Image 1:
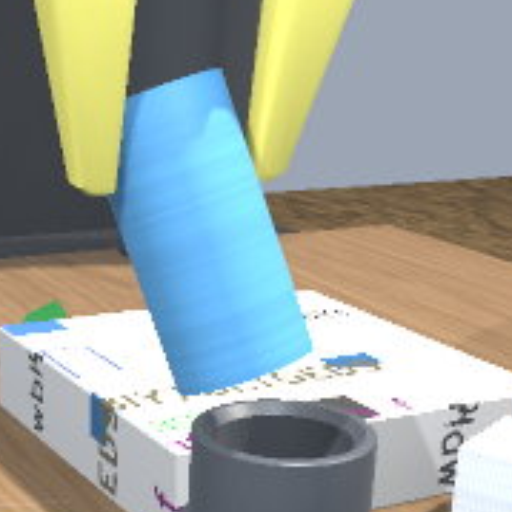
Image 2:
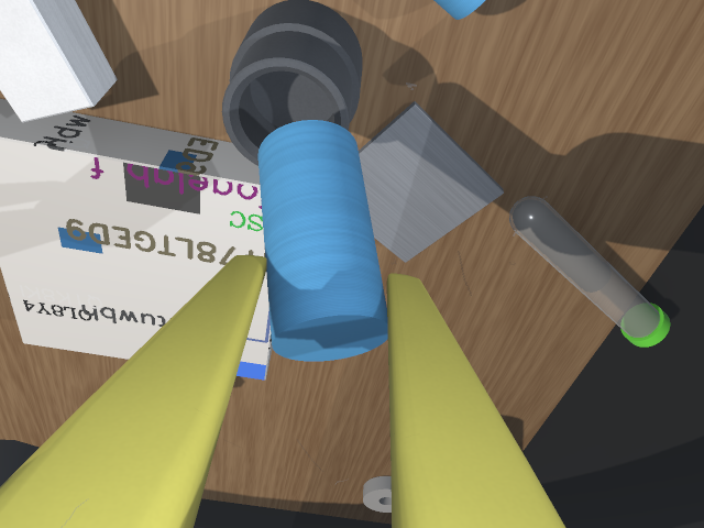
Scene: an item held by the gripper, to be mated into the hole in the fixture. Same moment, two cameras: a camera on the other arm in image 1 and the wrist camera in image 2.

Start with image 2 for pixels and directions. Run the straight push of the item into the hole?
No. Swing the item's back end 16° to the left and 17° nearer to the camera, pivoting on its tip. Shift the item 7.8 mm to the left and 0.9 mm nearer to the camera. Then push it straight in.
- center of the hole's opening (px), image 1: (283, 428)
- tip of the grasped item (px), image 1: (245, 369)
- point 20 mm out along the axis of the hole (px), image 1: (290, 321)
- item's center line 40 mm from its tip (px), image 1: (169, 149)
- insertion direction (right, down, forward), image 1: [-0.03, 0.94, 0.35]
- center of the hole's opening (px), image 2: (285, 121)
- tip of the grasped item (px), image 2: (308, 155)
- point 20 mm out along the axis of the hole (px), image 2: (273, 160)
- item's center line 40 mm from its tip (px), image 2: (326, 298)
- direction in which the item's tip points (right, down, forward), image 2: [-0.14, -0.87, 0.48]
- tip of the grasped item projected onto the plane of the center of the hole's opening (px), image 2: (313, 132)
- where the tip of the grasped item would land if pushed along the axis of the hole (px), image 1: (242, 431)
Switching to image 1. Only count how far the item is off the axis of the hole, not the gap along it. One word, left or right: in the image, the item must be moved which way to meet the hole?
right
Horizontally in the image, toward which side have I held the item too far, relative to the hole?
The left.
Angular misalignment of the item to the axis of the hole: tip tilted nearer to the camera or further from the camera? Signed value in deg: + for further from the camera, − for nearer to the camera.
-7
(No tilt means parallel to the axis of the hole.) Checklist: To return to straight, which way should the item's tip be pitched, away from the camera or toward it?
The tip should be pitched 7° away from the camera.
